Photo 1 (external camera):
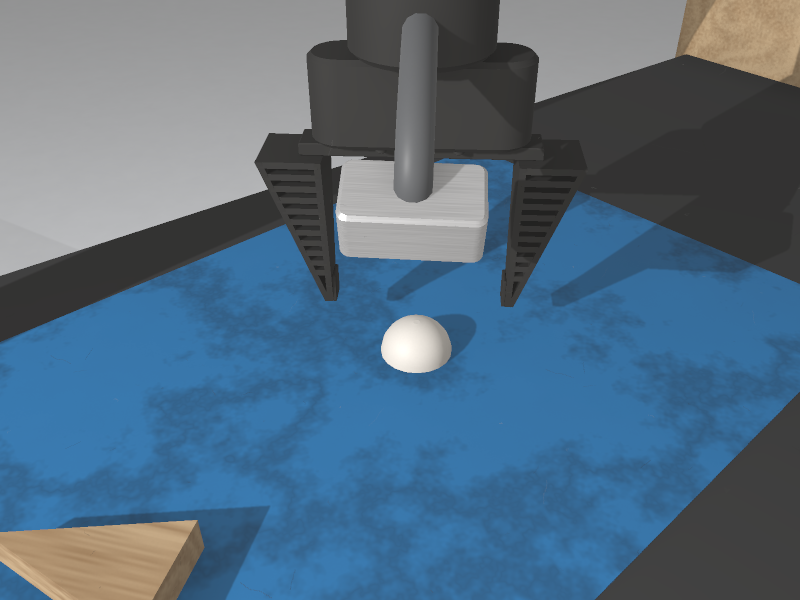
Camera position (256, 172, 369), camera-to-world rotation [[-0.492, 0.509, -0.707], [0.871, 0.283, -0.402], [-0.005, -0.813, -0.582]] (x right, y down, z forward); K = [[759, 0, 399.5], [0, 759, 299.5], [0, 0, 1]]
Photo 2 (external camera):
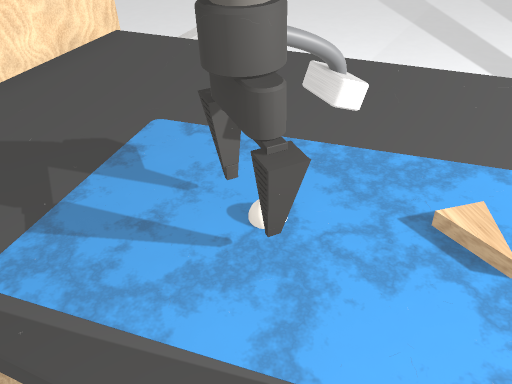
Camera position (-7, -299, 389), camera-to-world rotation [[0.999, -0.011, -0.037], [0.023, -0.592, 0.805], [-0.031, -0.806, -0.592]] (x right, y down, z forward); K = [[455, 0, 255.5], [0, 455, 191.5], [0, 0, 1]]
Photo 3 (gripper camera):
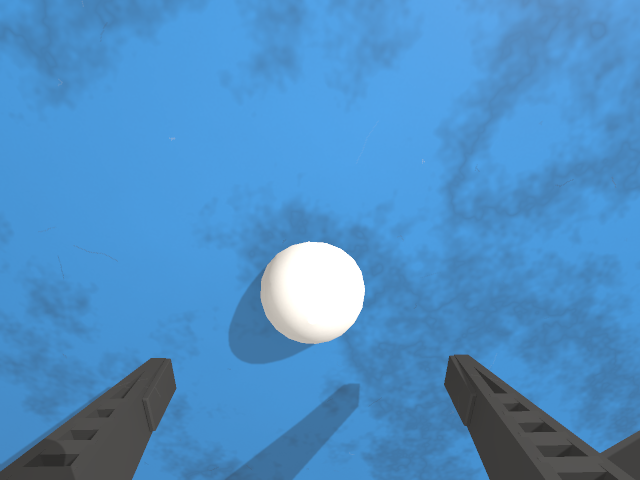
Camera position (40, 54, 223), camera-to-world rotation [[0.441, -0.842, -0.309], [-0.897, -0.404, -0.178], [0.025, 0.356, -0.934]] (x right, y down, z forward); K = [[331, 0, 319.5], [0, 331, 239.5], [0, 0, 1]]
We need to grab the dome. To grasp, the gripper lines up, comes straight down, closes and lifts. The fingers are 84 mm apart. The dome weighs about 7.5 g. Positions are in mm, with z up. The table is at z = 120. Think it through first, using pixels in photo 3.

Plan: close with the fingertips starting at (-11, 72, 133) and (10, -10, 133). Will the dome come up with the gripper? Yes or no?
Open fingertips: (181, 252) and (453, 301)
Their height above the table: 13 mm
Way in: clear.
The fingers overlap it by 4 mm from their tips.
They meet a corner or a slope.
That's too steep for friction to hold.
Answer: No
